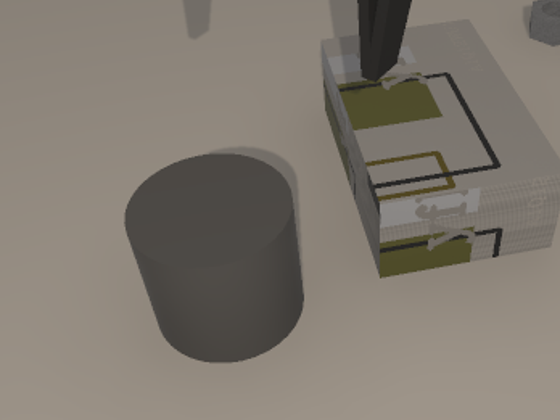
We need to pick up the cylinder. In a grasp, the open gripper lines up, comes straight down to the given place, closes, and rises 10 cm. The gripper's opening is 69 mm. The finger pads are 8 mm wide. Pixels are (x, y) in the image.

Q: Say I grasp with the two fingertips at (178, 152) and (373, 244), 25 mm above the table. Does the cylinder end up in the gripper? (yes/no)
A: no
